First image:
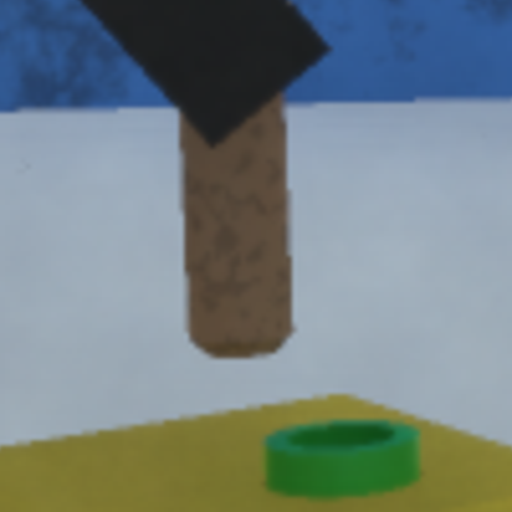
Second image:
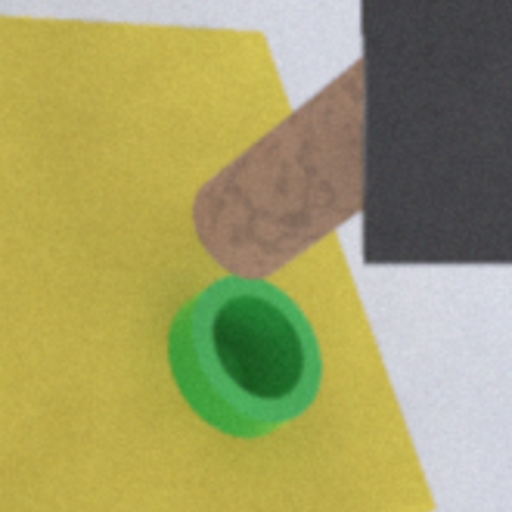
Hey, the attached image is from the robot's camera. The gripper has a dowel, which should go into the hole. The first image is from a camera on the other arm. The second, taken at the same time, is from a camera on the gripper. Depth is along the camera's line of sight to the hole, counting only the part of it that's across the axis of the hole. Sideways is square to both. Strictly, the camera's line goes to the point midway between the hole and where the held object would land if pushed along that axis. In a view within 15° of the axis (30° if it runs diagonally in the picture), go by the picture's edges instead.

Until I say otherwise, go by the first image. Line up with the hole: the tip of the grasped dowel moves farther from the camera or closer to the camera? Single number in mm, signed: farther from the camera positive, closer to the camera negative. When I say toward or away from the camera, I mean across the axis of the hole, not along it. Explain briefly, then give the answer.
The first image: tip at [241, 352], hole at [341, 436]
The second image: tip at [229, 235], hole at [259, 346]
Let g be the gap along the axis, d the offset away from the first image's camera, and s the offset to the right in the first image
s ≈ -8.1 mm
In the first image it looks 7.7 mm out along the axis: 0.98 g + 0.21 d = 7.7
In the second image it looks -8.6 mm across the axis (down is positive): -0.71 d + 0.71 s = -8.6
Solving: g = 7.0 mm, d = 4.0 mm
Answer: -4.0

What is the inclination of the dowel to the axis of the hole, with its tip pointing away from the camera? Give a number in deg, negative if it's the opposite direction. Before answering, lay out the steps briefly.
If it were straight, the dowel would be seen about 80° from end-on
It's seen about 80° from end-on
Its back end leans 80 - 80 = 0°
Answer: 0
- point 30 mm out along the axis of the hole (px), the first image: [326, 84]
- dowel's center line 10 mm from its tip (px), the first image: [237, 236]
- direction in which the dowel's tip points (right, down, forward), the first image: [0.02, 1.00, 0.10]
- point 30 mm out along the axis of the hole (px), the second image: [506, 182]
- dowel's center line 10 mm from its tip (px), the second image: [305, 178]
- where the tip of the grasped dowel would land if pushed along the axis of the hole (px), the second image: [180, 272]
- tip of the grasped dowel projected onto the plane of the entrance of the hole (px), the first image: [245, 432]

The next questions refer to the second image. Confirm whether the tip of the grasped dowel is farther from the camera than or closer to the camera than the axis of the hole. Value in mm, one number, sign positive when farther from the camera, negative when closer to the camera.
-2.4
